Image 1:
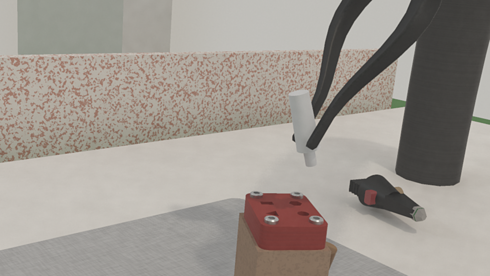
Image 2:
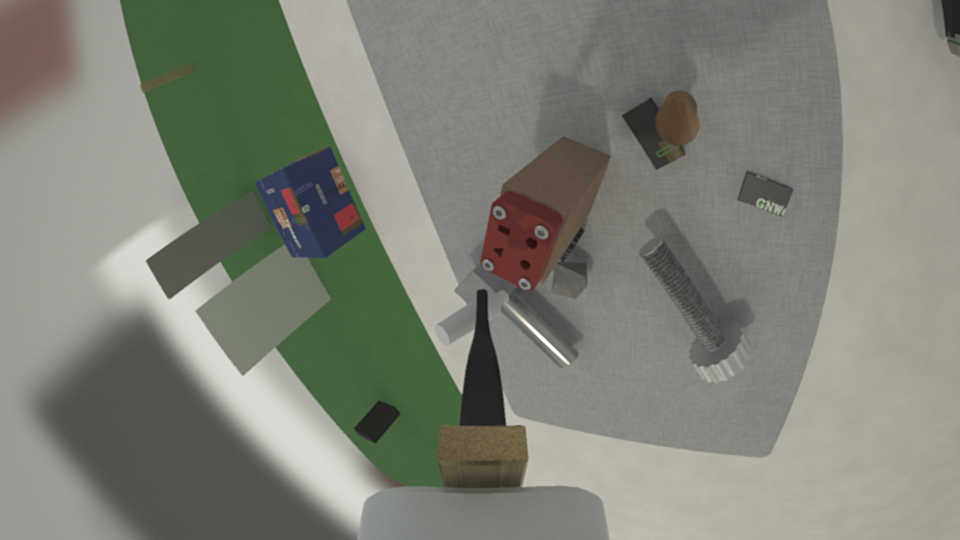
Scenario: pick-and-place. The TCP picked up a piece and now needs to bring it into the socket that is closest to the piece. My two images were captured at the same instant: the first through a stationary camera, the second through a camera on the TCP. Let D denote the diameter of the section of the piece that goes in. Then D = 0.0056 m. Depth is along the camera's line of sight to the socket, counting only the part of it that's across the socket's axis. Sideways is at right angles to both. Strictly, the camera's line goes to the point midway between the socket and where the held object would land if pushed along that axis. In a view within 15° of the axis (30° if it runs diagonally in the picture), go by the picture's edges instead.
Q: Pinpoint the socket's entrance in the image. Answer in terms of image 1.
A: [303, 213]

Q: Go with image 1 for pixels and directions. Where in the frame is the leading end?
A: [311, 164]

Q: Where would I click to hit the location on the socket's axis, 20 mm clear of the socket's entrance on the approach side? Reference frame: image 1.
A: [307, 174]

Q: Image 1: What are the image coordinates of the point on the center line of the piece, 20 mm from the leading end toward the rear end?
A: [304, 125]

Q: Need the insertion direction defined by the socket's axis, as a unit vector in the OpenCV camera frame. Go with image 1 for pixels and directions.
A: [-0.08, 0.97, 0.25]

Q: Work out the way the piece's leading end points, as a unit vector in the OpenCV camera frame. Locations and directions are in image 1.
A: [0.20, 0.94, 0.29]

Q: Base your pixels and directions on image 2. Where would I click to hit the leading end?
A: [504, 295]

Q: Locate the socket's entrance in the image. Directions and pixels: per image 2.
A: [525, 264]

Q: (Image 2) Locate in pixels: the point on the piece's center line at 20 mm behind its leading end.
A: [471, 316]

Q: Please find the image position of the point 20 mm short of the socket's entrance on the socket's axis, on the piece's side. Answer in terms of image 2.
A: [506, 288]

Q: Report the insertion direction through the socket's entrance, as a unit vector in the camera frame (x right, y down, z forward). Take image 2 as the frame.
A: [0.51, -0.55, 0.67]

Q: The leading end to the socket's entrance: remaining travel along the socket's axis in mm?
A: 25 mm

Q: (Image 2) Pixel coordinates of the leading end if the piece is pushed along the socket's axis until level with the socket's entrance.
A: [527, 265]

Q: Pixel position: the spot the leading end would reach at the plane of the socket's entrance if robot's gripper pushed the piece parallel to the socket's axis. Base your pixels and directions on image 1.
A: [305, 213]

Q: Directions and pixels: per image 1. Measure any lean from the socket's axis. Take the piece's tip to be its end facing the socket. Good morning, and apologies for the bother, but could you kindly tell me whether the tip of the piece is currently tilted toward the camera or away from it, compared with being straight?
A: Away

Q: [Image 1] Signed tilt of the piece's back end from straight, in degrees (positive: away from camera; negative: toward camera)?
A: -5°

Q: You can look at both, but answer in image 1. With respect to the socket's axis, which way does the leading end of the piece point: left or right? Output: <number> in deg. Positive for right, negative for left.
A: +16

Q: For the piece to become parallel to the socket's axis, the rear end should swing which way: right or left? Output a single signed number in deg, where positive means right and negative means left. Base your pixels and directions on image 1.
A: +16

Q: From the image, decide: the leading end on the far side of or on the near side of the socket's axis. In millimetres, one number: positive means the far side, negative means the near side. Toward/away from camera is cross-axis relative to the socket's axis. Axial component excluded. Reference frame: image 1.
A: +1
